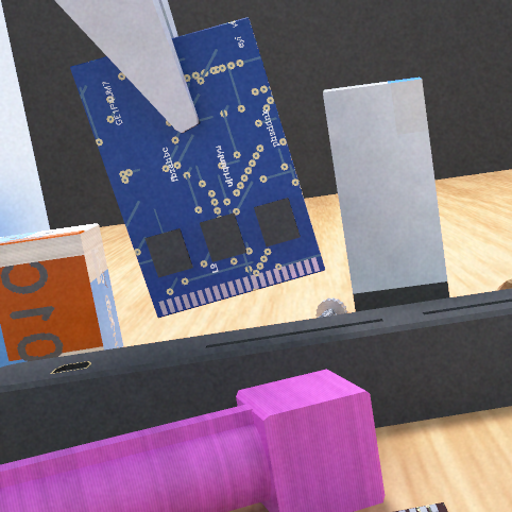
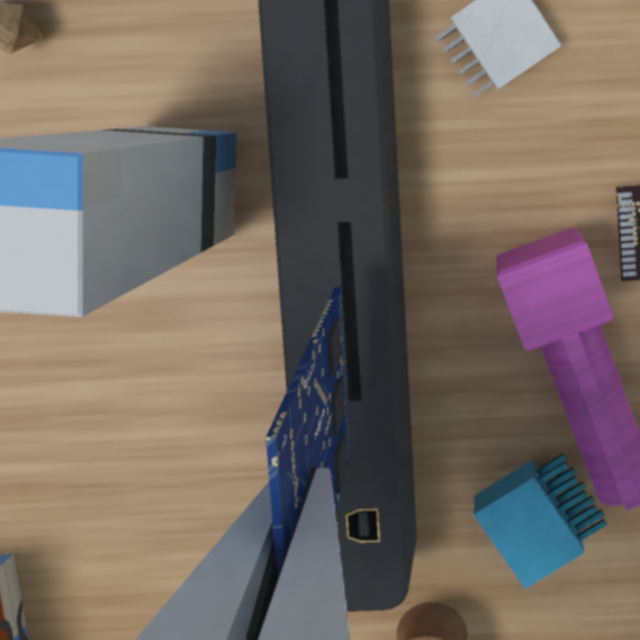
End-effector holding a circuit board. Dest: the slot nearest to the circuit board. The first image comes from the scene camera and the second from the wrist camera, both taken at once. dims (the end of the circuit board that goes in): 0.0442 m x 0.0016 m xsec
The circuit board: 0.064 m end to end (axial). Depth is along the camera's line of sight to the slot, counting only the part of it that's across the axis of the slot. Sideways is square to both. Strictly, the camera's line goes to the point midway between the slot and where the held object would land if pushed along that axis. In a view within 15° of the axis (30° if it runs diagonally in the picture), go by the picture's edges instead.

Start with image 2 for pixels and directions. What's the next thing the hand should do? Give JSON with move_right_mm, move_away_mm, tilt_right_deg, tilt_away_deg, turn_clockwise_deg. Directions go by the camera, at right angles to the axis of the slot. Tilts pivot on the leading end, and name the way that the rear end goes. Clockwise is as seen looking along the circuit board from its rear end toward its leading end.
{"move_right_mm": -5.9, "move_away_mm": -10.0, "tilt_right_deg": -5, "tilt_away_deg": -6, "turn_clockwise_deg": -2}
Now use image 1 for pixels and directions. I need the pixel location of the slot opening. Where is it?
(295, 333)
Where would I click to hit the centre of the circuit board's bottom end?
(242, 293)
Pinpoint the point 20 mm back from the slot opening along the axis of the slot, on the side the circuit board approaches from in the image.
(282, 257)
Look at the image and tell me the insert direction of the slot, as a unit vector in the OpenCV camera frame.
[0.13, 0.97, 0.21]
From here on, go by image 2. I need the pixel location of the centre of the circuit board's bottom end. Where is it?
(342, 374)
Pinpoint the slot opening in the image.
(349, 312)
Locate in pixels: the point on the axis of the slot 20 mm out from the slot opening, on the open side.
(334, 336)
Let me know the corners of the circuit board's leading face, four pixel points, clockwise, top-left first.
(334, 287), (341, 287), (350, 455), (343, 455)
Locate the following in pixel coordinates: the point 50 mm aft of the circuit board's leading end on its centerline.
(298, 505)
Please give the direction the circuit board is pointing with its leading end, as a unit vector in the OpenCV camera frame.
[-0.02, -0.27, 0.96]
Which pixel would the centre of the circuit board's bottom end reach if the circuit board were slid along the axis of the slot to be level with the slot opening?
(351, 357)
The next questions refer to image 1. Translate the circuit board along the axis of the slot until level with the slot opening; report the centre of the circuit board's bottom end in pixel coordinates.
(250, 339)
